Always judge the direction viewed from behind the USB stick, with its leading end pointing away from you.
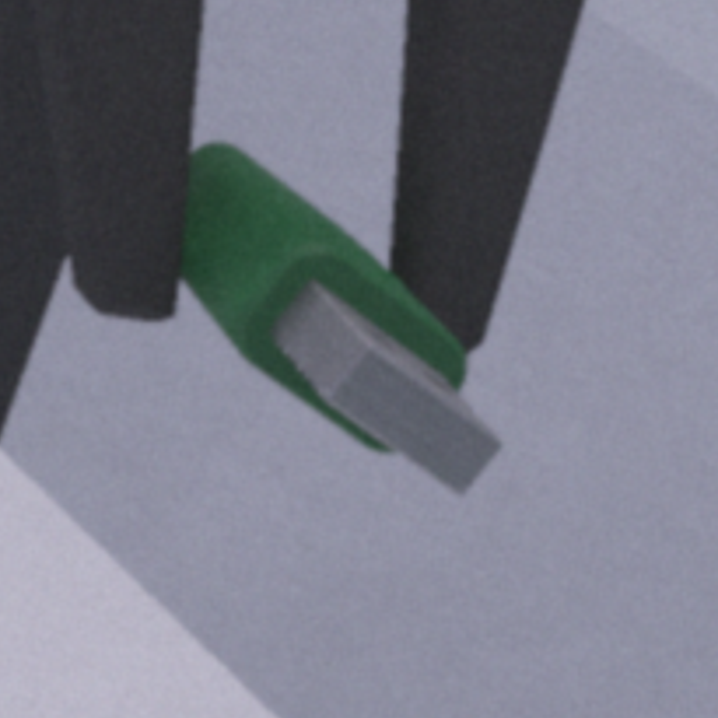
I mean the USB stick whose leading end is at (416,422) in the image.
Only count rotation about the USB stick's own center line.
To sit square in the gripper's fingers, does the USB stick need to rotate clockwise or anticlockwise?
Clockwise
